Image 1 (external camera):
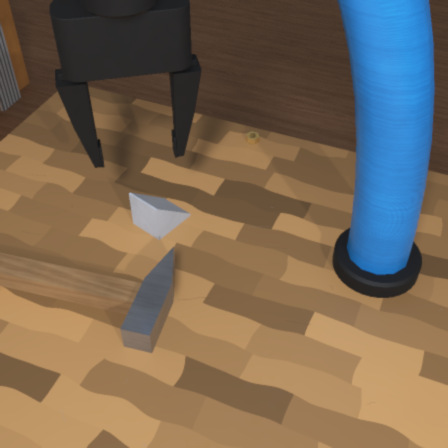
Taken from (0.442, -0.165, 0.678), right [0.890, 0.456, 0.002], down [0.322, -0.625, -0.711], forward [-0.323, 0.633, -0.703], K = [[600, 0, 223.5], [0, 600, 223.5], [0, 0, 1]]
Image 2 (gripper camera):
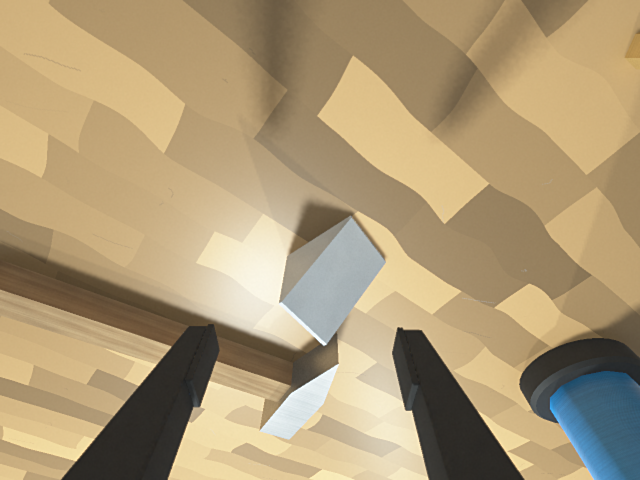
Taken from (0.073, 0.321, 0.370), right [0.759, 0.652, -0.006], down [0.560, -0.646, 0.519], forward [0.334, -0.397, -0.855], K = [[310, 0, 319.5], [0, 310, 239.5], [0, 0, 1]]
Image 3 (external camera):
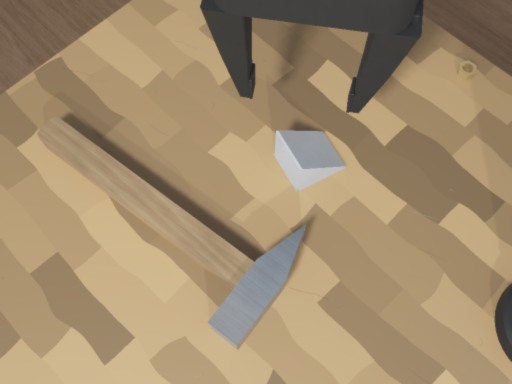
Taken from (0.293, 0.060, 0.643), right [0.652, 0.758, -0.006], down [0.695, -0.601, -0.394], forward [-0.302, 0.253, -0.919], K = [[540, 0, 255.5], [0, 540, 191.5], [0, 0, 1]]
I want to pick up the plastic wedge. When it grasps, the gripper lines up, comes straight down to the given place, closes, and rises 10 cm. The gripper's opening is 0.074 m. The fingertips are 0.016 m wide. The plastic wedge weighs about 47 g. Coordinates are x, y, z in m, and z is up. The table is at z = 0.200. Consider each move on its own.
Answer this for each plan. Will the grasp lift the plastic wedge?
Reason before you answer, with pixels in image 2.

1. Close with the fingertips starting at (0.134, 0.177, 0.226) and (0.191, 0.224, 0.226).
Open fingertips: (247, 321) and (361, 323)
Their height above the table: 0.026 m
Way in: clear.
The fingers overlap it by 0.020 m from their tips.
They meet a corner or a slope.
That's too steep for friction to hold.
Answer: No.

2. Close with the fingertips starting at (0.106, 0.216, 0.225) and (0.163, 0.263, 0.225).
Open fingertips: (245, 261) and (375, 263)
Their height above the table: 0.025 m
Way in: clear.
The fingers overlap it by 0.013 m from their tips.
They meet a corner or a slope.
That's too steep for friction to hold.
Answer: No.
